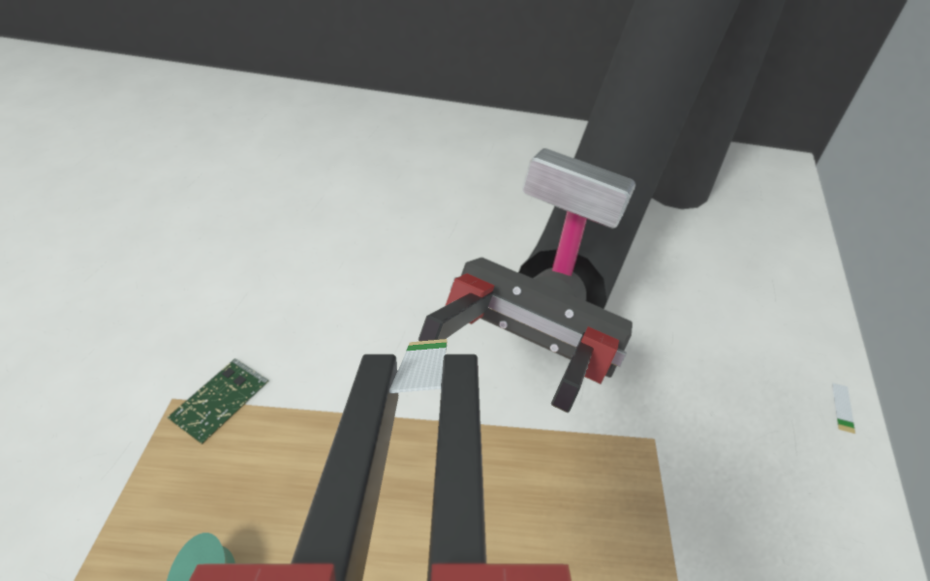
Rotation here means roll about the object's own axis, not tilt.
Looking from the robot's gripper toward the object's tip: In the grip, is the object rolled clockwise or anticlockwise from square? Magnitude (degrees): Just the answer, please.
Anticlockwise, 5 degrees
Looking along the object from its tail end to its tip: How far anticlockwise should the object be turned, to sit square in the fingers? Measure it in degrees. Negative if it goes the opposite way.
-5
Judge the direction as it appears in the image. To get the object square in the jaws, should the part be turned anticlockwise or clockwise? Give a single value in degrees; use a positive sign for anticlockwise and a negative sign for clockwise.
-5
